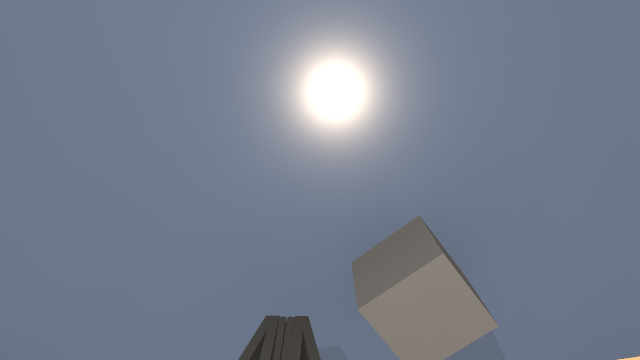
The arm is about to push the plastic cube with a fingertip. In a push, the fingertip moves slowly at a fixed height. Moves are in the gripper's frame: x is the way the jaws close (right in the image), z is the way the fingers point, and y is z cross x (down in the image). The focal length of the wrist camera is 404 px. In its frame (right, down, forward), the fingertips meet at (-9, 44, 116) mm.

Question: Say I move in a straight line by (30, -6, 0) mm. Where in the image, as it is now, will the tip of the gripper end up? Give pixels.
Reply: (393, 316)

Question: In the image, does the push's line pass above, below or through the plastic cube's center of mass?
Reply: Below it

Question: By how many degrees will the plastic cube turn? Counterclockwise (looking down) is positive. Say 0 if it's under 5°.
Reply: 10

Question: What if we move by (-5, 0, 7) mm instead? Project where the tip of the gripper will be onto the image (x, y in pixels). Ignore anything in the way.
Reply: (271, 319)
